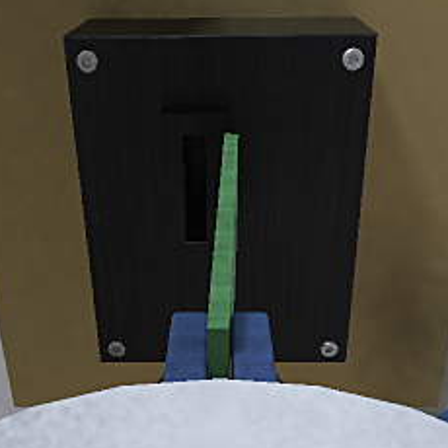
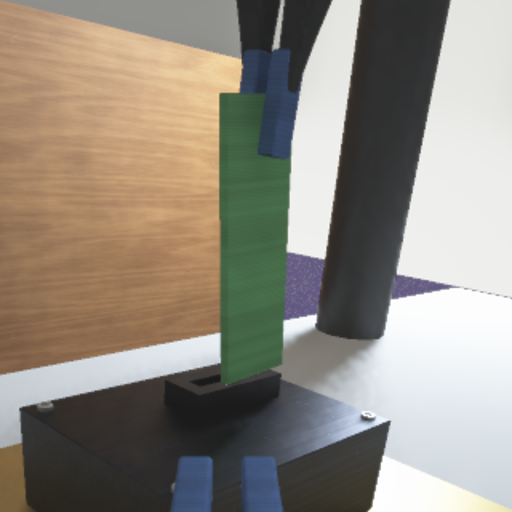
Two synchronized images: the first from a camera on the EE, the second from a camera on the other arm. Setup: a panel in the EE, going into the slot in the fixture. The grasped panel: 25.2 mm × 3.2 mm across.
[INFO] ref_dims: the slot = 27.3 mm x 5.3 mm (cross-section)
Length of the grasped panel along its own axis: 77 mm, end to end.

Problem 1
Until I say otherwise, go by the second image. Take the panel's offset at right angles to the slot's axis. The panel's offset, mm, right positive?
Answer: 8.6 mm
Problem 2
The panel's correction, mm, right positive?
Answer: -8.6 mm
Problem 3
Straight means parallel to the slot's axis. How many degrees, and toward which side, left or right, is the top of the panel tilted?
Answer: 5 degrees, left
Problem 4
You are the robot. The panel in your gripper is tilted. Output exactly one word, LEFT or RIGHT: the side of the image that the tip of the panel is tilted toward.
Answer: RIGHT
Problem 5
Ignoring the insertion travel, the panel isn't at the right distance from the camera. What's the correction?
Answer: Move it farther from the camera.
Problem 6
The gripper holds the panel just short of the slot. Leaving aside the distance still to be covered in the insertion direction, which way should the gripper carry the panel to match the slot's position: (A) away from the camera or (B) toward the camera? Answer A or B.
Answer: A
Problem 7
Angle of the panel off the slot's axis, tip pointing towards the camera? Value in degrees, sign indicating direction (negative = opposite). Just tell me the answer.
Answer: -3
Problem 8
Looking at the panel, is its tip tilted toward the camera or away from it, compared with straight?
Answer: away
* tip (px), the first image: x=231, y=183
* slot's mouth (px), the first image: x=195, y=191
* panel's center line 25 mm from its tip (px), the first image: x=228, y=232
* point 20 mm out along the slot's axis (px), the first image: x=191, y=221
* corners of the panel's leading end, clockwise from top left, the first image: x=224, y=133, x=238, y=133, x=236, y=230, x=224, y=229
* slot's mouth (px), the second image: x=225, y=376
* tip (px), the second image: x=252, y=373
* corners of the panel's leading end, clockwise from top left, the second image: x=220, y=382, x=274, y=362, x=282, y=364, x=227, y=385
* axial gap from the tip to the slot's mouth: 3.2 mm
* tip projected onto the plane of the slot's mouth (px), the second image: x=251, y=382
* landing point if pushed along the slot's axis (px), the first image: x=231, y=179
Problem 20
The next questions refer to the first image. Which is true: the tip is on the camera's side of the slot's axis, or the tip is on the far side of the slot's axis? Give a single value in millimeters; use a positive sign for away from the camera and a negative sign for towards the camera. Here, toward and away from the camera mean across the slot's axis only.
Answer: -3.7
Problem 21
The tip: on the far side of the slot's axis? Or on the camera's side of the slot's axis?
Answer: camera's side
